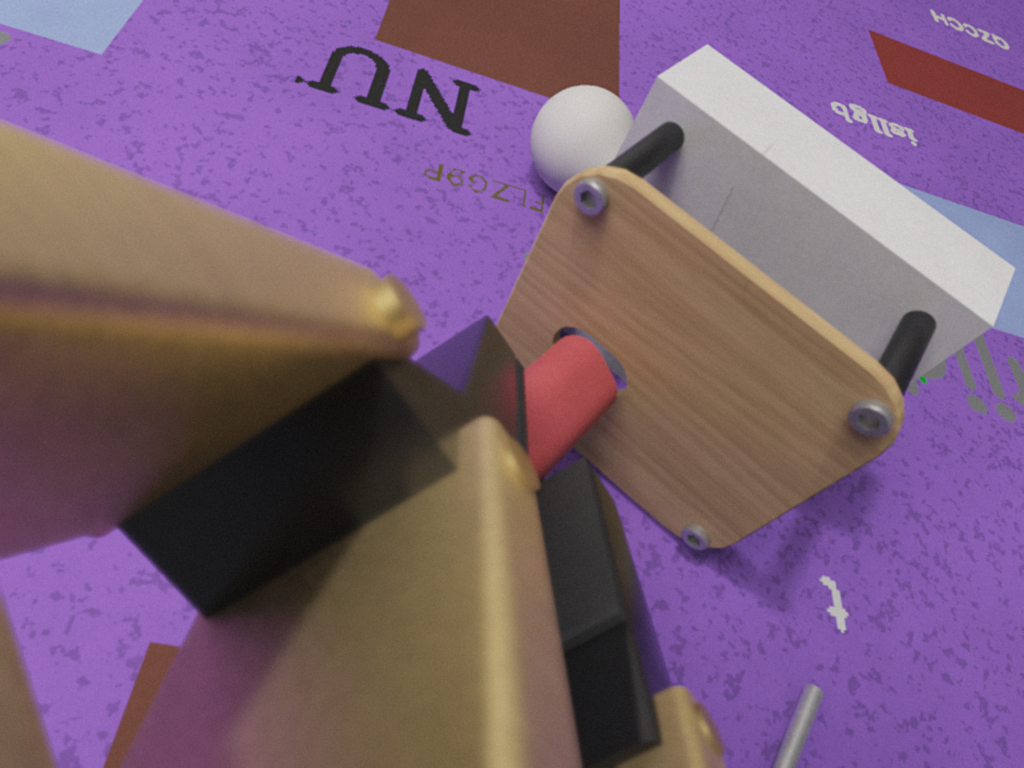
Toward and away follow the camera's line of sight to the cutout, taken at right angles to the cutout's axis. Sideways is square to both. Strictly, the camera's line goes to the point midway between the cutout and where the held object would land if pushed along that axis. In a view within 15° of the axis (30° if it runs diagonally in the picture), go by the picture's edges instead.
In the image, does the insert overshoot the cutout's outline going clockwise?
Yes.
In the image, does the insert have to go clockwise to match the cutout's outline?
No.
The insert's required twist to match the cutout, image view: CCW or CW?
CCW
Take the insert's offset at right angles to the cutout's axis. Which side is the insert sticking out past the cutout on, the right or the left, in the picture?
right
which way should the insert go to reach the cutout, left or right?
left
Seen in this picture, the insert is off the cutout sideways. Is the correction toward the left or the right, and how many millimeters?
Toward the left, 0.9 mm
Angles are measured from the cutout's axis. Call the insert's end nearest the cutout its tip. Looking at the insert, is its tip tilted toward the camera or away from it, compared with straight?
away
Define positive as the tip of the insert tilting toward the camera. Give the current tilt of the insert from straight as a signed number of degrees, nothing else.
-7
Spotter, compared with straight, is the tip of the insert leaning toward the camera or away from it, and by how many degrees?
Away from the camera, 7°
